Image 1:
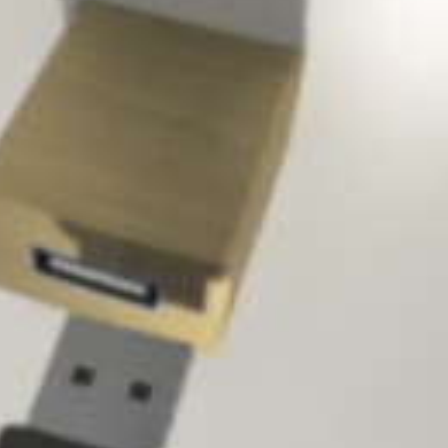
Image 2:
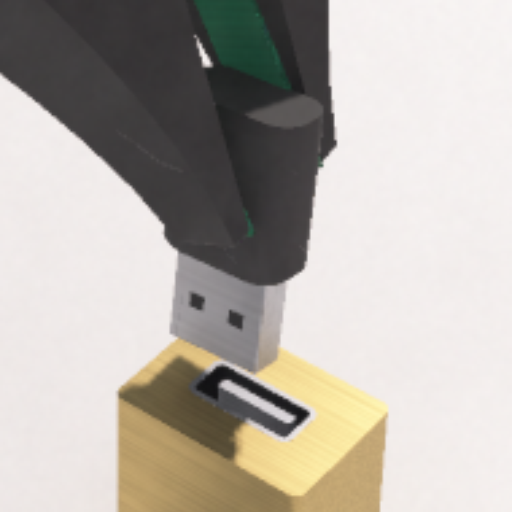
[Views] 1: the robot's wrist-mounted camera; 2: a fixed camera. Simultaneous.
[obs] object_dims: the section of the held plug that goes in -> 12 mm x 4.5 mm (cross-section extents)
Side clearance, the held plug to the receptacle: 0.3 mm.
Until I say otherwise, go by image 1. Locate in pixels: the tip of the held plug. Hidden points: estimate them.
(131, 334)
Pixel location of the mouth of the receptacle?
(94, 278)
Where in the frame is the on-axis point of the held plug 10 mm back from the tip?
(97, 431)
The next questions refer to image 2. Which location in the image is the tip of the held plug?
(223, 347)
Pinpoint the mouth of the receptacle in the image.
(252, 400)
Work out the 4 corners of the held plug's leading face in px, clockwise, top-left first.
(168, 334), (191, 319), (278, 360), (255, 376)
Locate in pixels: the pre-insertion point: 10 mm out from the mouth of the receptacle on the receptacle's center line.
(255, 332)
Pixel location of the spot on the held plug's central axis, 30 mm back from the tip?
(250, 105)
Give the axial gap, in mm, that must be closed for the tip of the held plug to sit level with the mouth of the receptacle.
3.9 mm
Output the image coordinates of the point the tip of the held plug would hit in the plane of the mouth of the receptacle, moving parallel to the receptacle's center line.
(222, 373)
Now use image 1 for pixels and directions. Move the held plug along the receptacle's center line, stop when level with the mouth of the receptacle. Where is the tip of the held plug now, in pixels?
(146, 301)
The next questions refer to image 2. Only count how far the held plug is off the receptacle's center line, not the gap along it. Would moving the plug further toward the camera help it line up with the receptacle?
Yes
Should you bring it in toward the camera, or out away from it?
In toward the camera
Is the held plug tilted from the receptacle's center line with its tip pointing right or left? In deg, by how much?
Left, 4 degrees
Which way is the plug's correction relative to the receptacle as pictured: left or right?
Right
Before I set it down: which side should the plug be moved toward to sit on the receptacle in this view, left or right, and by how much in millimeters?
Right, 3.5 millimeters
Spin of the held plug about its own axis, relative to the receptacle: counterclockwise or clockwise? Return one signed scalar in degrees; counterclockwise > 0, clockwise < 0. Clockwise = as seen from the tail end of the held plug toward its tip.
1
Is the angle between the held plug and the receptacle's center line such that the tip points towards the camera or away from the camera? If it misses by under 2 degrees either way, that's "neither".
Towards
